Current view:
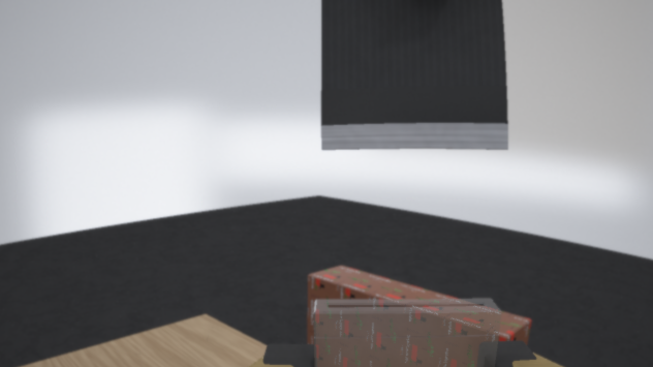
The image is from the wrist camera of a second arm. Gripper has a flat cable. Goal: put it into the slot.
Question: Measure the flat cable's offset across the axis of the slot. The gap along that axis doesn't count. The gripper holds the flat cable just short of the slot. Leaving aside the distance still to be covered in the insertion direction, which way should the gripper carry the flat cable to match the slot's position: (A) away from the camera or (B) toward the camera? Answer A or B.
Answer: A

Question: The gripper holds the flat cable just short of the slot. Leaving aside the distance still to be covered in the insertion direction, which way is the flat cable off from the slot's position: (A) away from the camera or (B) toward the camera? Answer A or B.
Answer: B
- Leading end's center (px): x=413, y=148
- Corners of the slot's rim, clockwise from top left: x=327, y=303, x=483, y=302, x=485, y=305, x=327, y=306
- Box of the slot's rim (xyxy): [327, 302, 485, 306]

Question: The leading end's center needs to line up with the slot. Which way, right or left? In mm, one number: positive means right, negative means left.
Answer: 0

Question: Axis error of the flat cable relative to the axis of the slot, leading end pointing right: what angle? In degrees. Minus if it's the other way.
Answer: 1
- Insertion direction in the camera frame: [0.00, 0.96, 0.28]
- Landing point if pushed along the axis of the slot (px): x=406, y=325
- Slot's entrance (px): x=407, y=304

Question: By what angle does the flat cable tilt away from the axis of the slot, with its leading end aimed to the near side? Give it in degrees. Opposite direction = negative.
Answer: 8

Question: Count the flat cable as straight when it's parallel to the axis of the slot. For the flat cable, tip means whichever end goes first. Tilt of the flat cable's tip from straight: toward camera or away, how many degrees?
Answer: Toward, 8°

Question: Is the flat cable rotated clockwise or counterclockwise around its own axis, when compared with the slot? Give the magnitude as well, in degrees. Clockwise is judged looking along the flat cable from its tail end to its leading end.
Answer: 16° clockwise
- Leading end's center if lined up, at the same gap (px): x=413, y=145
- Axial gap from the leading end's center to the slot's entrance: 30 mm
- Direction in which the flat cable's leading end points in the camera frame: [0.00, 0.99, 0.14]
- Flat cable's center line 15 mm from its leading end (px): x=411, y=56
